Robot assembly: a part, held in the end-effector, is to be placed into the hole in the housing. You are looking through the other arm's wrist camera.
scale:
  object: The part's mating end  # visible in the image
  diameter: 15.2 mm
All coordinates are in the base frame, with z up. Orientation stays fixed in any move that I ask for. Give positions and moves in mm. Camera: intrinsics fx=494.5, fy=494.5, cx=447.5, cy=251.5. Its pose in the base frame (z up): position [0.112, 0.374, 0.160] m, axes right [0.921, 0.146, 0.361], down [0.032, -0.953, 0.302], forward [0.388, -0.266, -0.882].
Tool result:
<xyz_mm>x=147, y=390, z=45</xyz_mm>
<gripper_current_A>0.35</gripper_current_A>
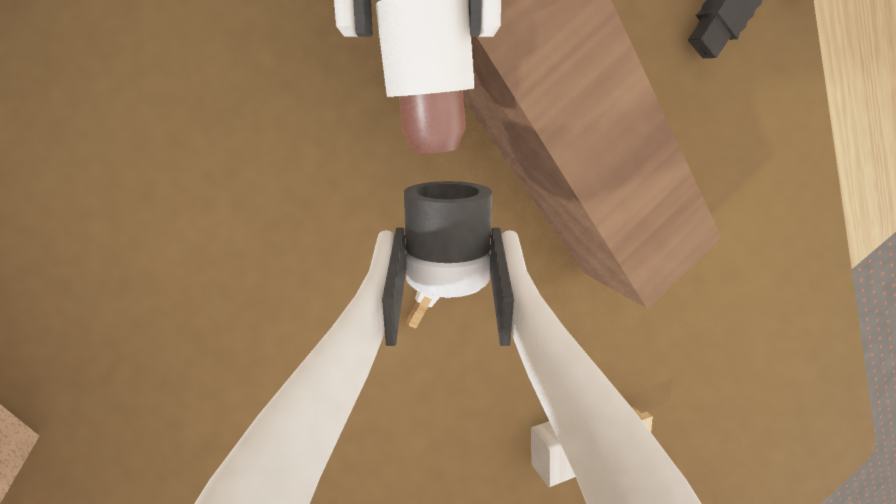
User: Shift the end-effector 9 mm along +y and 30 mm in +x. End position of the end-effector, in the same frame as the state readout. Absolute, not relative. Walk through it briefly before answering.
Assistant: Now at x=147, y=390, z=45
Move by x=30, y=9, z=0
x: 147 + 30 = 177
y: 390 + 9 = 399
z: 45 + 0 = 45
Final answer: x=177, y=399, z=45

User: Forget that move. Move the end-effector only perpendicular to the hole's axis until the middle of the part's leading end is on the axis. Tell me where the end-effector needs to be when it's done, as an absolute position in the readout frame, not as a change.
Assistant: x=148, y=390, z=50
